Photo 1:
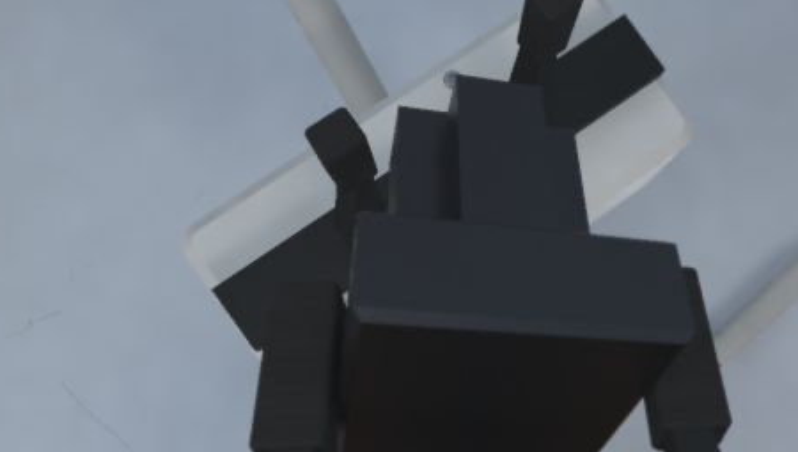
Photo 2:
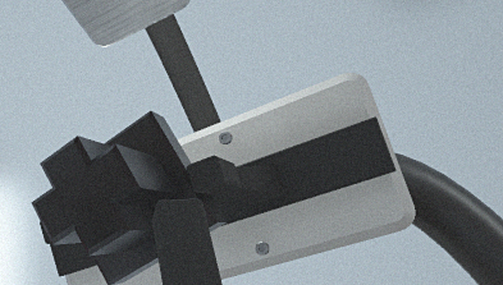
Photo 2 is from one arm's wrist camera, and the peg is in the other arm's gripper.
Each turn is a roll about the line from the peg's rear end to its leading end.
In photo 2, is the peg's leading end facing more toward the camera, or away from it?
toward
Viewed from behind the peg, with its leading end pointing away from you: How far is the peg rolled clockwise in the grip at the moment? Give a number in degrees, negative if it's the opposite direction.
+12.8
